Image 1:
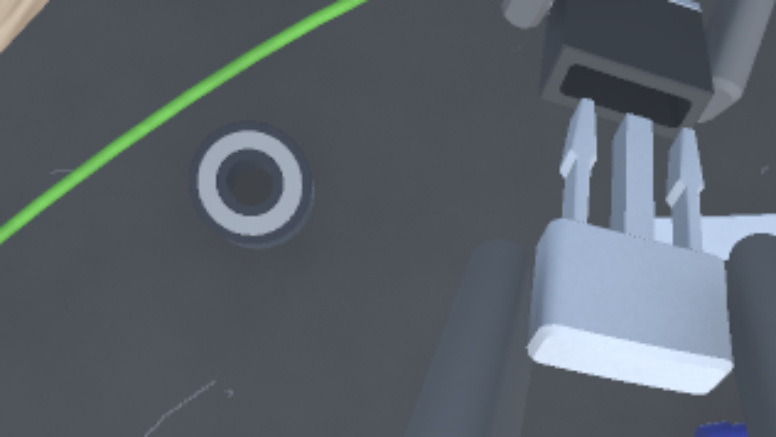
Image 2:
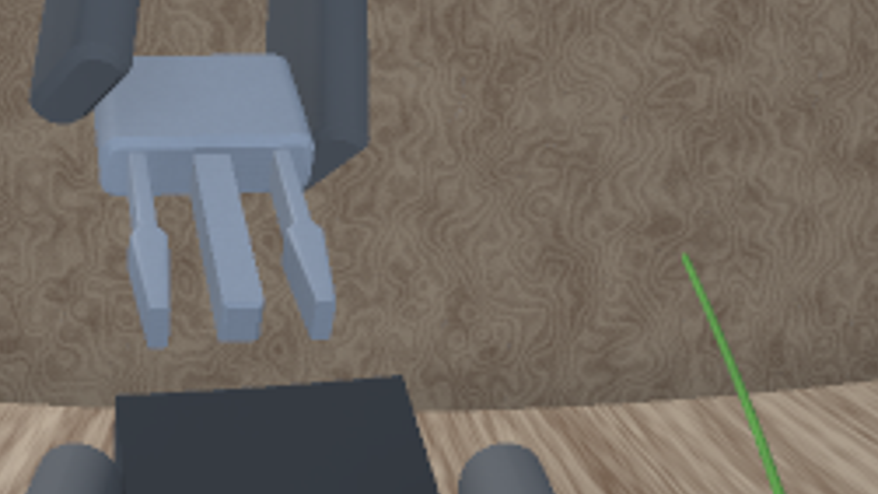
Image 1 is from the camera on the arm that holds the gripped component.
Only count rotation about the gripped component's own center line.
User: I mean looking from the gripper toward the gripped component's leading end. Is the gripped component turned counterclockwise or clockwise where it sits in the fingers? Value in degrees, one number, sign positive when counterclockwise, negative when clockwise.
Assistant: -23

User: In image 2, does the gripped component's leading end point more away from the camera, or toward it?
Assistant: Toward

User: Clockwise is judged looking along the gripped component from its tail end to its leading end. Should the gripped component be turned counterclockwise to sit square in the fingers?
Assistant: Yes

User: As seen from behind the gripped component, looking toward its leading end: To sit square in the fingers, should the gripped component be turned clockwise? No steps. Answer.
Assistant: No

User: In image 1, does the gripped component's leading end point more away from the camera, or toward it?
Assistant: Away

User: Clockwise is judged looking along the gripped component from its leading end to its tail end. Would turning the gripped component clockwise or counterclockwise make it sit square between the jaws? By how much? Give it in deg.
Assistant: 23° clockwise
